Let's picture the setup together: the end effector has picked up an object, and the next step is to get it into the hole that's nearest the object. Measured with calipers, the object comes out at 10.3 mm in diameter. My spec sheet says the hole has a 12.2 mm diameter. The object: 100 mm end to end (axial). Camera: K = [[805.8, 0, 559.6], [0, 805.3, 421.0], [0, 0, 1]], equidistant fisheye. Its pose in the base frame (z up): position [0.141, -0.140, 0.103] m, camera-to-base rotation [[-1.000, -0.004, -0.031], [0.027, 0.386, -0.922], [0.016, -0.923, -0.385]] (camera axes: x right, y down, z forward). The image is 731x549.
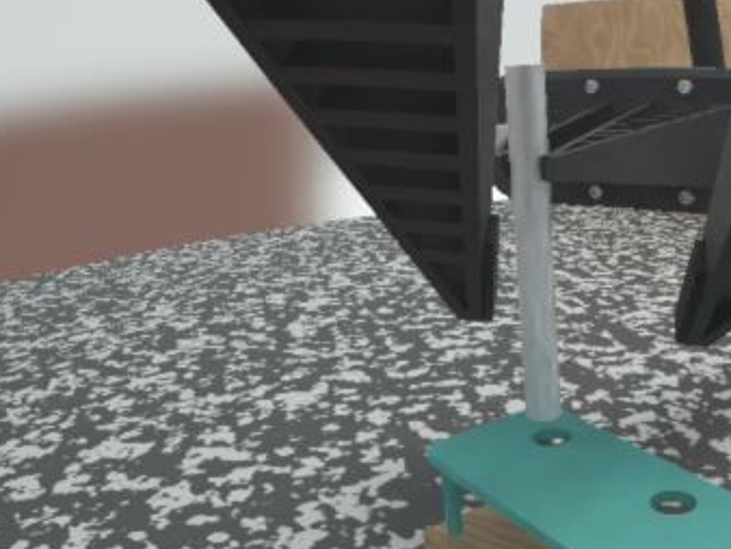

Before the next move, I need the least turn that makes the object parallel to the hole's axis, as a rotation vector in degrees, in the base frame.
[0, 0, 0]
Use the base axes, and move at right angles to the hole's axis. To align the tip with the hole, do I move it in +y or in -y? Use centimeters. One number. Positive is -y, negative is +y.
0.1
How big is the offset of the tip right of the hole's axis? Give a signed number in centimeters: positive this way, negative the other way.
-0.2
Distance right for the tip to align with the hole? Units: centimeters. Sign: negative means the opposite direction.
0.2
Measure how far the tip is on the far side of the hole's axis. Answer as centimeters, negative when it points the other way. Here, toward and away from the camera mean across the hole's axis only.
-0.1
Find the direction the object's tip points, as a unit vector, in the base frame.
[-0.06, -0.05, -1.00]
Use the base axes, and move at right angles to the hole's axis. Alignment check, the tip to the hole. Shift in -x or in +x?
-x
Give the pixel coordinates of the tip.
x=543, y=414
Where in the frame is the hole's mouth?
x=551, y=437
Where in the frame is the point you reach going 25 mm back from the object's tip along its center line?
x=539, y=333
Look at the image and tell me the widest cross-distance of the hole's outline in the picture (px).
41
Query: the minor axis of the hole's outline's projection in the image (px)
18
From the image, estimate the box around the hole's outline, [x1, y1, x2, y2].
[531, 428, 572, 446]
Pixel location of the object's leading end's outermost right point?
x=561, y=413
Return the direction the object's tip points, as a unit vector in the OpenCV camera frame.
[0.04, 0.90, 0.43]
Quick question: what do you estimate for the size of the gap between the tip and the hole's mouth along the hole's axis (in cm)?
0.8
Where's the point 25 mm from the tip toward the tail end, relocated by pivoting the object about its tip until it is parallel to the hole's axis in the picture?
x=539, y=333
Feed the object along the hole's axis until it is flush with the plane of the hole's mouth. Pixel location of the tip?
x=545, y=439
